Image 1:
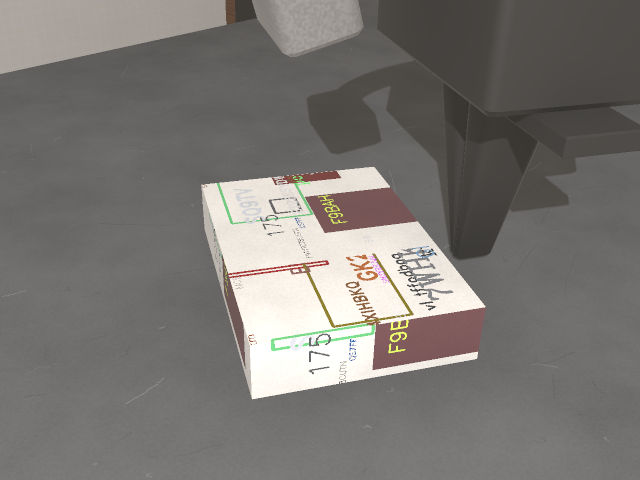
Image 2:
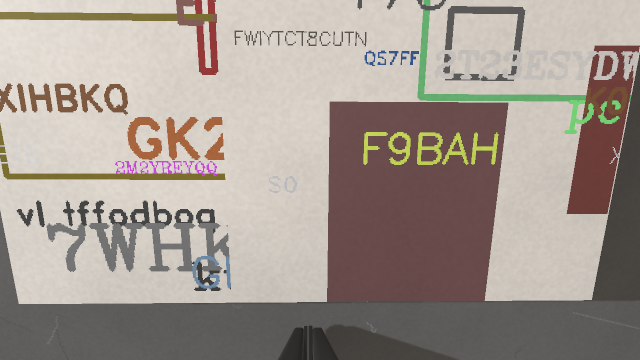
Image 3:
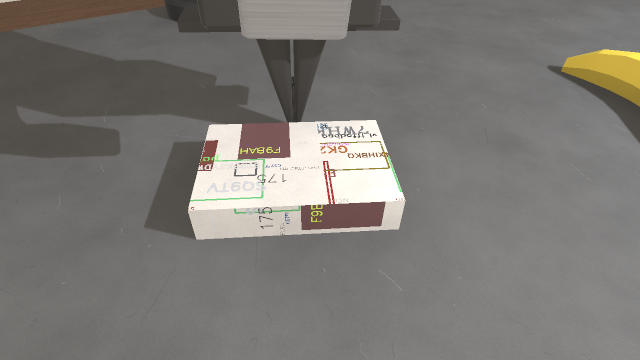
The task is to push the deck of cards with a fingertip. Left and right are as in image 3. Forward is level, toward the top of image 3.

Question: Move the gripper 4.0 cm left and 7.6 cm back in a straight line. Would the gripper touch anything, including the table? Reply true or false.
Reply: true
